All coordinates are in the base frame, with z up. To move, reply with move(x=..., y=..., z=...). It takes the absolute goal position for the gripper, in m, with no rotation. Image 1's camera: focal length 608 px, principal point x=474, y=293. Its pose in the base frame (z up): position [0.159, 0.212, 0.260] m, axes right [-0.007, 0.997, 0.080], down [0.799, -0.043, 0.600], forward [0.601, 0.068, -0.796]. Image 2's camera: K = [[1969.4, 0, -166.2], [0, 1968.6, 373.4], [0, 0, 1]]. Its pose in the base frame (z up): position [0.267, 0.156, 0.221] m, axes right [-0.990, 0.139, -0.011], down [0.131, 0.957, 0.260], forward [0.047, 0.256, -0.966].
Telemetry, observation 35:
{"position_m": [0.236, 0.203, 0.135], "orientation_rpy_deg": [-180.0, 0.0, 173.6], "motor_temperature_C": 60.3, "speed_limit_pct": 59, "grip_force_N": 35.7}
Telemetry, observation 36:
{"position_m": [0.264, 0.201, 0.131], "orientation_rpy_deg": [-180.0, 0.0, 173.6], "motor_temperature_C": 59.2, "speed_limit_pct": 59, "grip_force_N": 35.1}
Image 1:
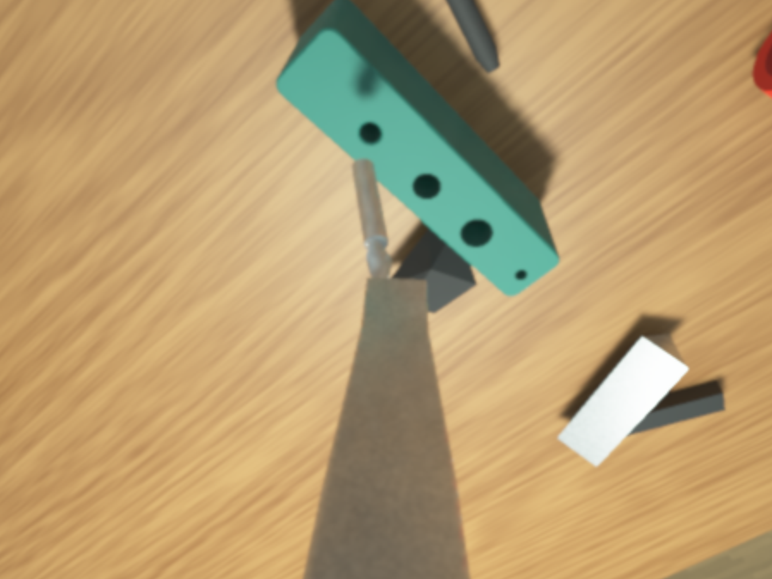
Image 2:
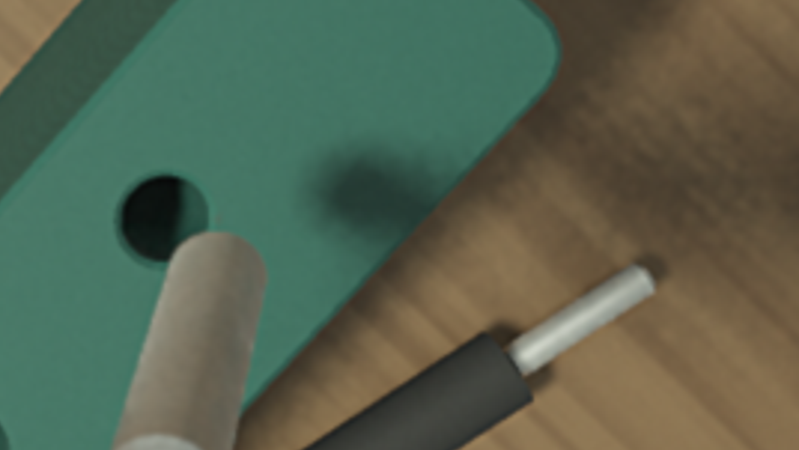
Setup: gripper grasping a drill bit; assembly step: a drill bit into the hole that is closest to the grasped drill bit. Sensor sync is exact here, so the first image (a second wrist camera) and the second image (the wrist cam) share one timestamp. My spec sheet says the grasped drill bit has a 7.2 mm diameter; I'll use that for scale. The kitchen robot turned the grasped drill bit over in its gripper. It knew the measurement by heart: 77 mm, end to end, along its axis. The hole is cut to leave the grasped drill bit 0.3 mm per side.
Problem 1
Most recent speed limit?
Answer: 59%
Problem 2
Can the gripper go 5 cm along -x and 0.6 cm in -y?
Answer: move(x=0.214, y=0.195, z=0.131)
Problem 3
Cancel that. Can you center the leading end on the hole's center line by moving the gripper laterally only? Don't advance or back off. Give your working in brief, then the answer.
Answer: Now at [0.264, 0.201, 0.131]
Move by [0.000, 0.001, 0.000]
x: 0.264 + 0.000 = 0.264
y: 0.201 + 0.001 = 0.202
z: 0.131 + 0.000 = 0.131
Final answer: move(x=0.264, y=0.202, z=0.131)
